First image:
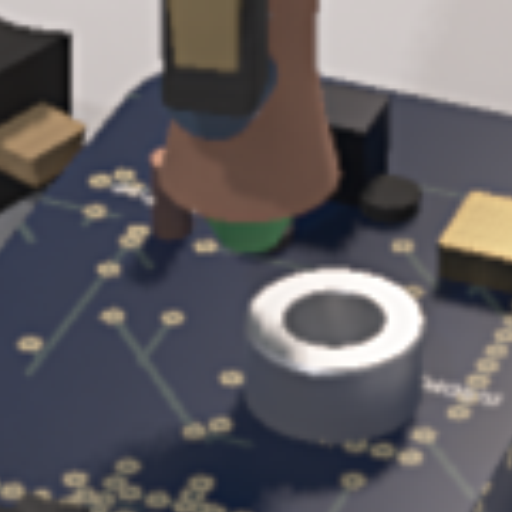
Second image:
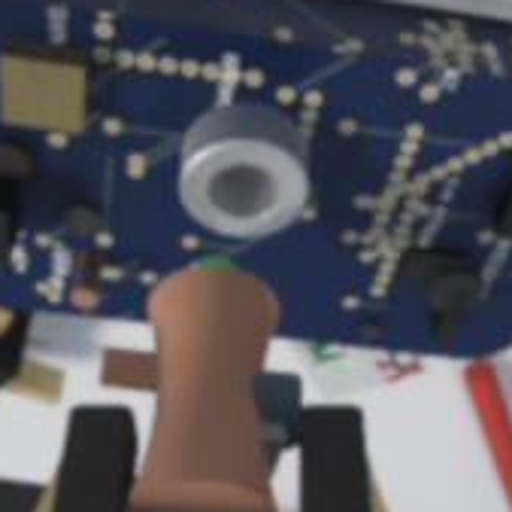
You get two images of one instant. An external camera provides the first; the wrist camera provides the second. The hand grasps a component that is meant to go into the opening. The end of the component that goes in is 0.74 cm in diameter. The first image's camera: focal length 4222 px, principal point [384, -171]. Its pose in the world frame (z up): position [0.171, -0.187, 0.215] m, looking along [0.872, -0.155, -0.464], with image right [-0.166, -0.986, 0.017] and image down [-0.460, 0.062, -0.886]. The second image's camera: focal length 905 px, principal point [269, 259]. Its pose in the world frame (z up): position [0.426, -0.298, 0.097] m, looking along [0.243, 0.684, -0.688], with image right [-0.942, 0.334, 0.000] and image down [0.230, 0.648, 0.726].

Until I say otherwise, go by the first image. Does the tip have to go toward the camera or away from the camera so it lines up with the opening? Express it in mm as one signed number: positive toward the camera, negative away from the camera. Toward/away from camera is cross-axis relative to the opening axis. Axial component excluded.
5

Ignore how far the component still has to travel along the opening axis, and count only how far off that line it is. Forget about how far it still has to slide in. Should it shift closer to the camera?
Yes

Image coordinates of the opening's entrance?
[334, 318]

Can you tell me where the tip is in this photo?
[248, 236]

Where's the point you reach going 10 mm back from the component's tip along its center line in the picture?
[248, 131]

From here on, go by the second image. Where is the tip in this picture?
[215, 270]

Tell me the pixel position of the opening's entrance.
[244, 192]

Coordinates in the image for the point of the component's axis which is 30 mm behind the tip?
[202, 506]

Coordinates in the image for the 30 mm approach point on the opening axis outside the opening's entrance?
[238, 416]

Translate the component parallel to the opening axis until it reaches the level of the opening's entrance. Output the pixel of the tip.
[217, 241]

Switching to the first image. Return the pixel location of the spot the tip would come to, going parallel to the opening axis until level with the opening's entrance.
[248, 284]
